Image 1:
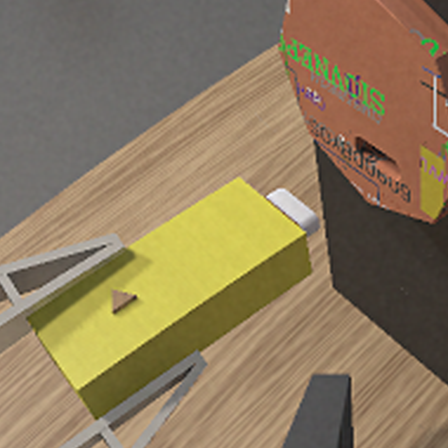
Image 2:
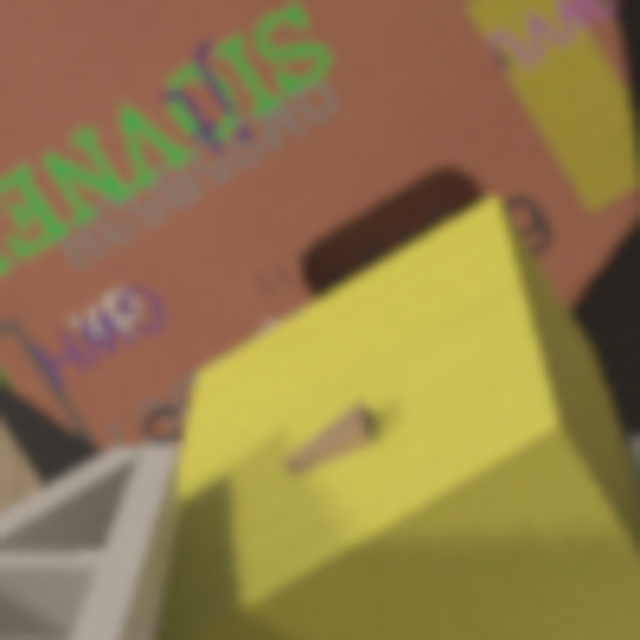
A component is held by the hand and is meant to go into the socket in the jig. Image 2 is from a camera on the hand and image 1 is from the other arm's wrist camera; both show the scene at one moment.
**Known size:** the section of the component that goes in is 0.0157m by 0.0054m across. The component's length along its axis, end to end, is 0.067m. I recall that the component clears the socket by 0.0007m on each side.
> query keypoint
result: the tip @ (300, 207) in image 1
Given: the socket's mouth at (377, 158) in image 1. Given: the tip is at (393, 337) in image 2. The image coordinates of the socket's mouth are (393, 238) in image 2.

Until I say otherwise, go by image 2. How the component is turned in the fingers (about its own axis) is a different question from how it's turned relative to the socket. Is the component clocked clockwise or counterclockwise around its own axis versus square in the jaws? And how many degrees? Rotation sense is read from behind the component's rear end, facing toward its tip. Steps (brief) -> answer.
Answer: Across its tip, its midline runs from (310, 386) to (477, 287)
Square in the fingers, that would run from (296, 338) to (490, 335)
So it's rolled about 31° counterclockwise
Answer: Counterclockwise, 31 deg
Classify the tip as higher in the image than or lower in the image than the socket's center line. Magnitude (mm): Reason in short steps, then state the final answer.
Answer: Tip at (393, 337), socket at (393, 238)
Gap along the axis ≈ 23.2 mm
Pushed straight in, it lands at (389, 269)
Its miss has a component of 31.2 px toward the bottom of the picture
Scale that way ≈ 11.51 px/mm
Offset = 31.2 / 11.51 = 2.7 mm
Answer: Lower, 2.7 mm
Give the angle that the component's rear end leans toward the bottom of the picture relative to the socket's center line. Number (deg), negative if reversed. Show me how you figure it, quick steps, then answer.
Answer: Tip at (393, 337)
50 mm back along its center line: (407, 549)
If it were straight, that would be at (404, 548)
The difference has a component of 1.4 px toward the bottom of the picture
At about 16.32 px/mm, that's 1.4 / 16.32 = 0.1 mm
Its rear end leans asin(0.1 / 50) = 0° that way
Answer: 0
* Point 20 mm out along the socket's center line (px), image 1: (314, 198)
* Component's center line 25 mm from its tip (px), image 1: (214, 264)
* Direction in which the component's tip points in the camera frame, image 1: [0.71, -0.54, 0.45]
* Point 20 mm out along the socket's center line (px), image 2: (396, 293)
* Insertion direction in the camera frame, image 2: [0.00, -0.21, 0.98]
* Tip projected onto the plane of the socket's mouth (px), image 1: (372, 161)
